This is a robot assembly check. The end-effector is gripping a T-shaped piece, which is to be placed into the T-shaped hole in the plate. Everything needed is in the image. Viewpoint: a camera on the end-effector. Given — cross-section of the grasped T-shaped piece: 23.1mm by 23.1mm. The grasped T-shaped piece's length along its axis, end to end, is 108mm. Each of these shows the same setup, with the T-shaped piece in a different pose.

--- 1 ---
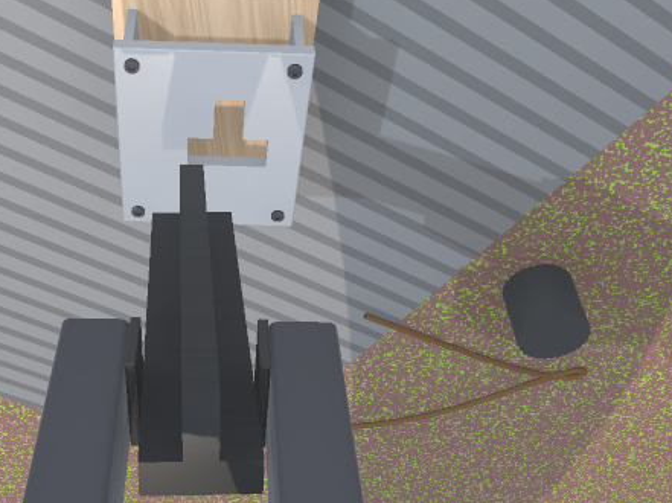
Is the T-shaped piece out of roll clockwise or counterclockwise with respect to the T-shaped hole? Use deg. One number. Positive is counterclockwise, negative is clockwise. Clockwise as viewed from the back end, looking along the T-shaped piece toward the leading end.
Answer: +1
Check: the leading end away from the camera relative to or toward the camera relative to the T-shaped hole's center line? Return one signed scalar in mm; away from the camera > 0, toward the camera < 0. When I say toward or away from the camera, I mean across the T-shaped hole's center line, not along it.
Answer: -0.2
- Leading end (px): x=191, y=201
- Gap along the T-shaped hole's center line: 32.8 mm

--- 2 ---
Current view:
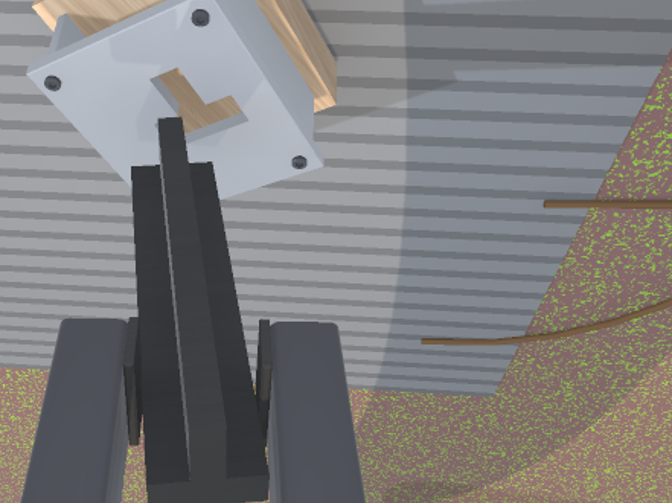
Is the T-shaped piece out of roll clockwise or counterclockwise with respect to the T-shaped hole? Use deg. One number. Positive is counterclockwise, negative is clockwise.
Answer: -30
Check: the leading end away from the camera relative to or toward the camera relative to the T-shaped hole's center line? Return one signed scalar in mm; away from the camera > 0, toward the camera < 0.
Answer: +6.5
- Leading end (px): x=171, y=153
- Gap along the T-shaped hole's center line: 13.4 mm
